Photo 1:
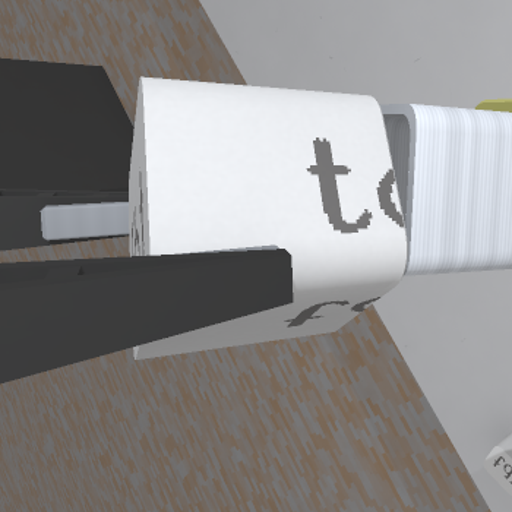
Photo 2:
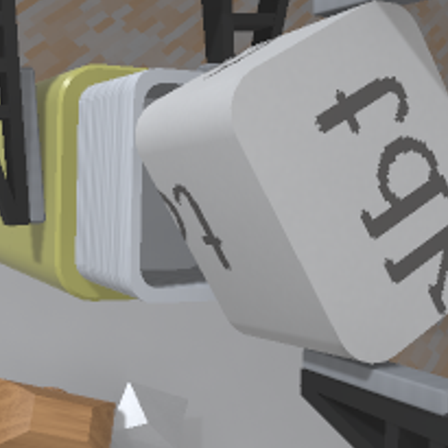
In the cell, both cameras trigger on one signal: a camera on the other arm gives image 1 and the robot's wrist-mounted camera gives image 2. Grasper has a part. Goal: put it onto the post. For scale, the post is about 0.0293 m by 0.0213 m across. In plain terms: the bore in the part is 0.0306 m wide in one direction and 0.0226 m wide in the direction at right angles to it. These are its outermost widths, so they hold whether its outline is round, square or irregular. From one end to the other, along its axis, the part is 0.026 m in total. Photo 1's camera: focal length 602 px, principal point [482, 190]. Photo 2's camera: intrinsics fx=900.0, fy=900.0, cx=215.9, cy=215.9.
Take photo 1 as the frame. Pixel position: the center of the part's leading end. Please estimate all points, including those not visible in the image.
[349, 222]
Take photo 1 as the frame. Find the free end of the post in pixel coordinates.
[371, 181]
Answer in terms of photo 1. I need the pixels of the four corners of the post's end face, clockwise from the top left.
[344, 106], [417, 103], [408, 281], [338, 238]
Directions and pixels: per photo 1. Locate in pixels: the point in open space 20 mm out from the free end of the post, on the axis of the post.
[216, 179]
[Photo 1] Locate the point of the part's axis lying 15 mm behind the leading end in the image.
[234, 227]
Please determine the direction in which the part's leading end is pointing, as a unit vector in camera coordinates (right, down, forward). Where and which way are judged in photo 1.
[0.84, -0.01, 0.54]
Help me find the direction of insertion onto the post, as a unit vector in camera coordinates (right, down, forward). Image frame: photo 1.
[0.87, 0.01, 0.50]
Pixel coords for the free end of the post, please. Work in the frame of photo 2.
[210, 187]
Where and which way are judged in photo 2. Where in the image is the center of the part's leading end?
[260, 190]
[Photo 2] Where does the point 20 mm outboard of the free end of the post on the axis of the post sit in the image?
[288, 190]
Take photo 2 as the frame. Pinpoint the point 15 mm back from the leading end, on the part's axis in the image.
[324, 184]
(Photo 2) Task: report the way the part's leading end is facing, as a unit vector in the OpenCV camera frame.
[-0.44, 0.01, 0.90]
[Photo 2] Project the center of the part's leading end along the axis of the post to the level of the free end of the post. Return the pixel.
[250, 189]
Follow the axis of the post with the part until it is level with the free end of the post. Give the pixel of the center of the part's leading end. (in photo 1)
[369, 222]
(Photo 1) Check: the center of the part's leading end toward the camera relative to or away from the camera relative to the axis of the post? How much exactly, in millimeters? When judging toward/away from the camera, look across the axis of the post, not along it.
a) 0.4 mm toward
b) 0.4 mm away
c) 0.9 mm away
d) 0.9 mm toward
c
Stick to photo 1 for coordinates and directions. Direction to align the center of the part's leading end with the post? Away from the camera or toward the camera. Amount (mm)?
Toward, 0.9 mm
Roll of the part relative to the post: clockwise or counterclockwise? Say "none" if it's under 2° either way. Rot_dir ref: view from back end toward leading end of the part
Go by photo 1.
Counterclockwise
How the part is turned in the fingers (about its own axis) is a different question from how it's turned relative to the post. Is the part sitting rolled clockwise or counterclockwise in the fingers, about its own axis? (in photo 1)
Counterclockwise
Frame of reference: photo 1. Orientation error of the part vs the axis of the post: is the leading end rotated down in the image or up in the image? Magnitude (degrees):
Up, 1.1°
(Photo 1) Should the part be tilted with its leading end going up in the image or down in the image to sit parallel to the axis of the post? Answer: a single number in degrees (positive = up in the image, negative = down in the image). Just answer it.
-1.1
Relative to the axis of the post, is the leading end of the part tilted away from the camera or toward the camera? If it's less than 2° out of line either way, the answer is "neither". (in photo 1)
Away
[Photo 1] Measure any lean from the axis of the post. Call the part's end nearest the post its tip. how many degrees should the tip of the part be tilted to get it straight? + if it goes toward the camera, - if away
+3.3°
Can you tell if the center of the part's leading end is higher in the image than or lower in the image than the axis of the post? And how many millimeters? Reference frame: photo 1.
Lower, 5.7 mm
